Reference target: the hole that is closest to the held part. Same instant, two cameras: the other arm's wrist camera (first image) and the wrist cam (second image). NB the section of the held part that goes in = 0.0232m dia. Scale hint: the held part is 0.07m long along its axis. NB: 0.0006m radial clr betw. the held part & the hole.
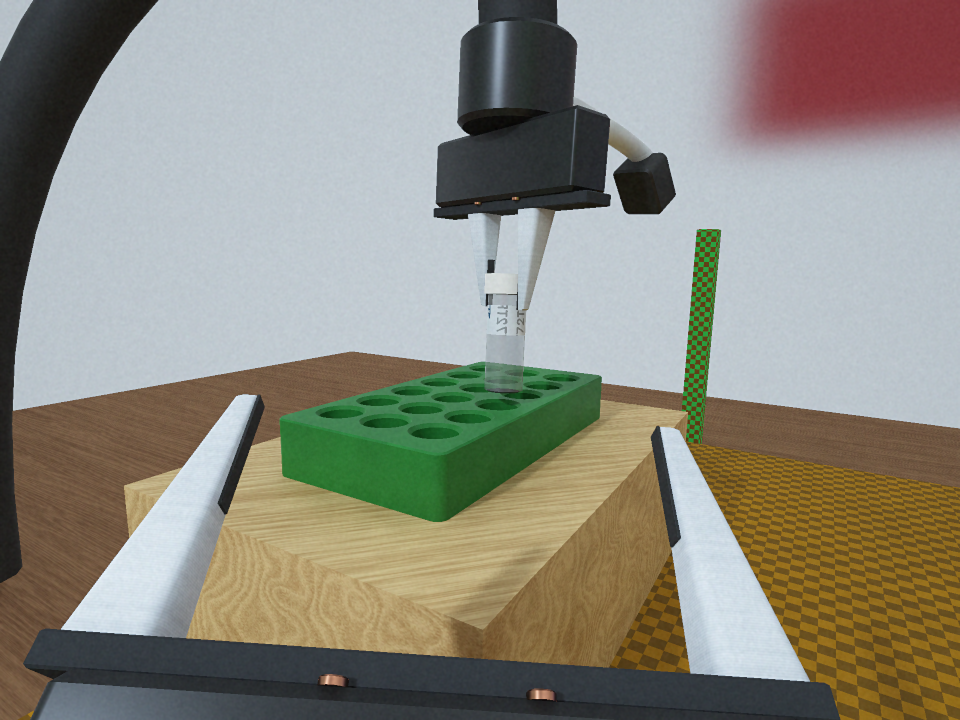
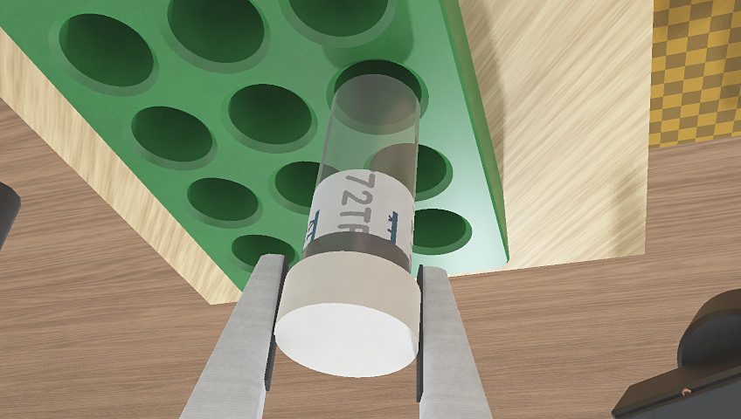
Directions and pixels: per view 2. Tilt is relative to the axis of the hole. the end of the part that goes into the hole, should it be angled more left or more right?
left

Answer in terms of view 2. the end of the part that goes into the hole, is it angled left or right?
right

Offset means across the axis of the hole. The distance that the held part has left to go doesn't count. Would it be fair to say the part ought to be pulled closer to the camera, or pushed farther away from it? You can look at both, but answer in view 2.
pushed

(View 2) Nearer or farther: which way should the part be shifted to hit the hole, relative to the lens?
Farther

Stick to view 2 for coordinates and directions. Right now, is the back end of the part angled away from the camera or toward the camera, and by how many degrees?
Toward the camera, 4 degrees
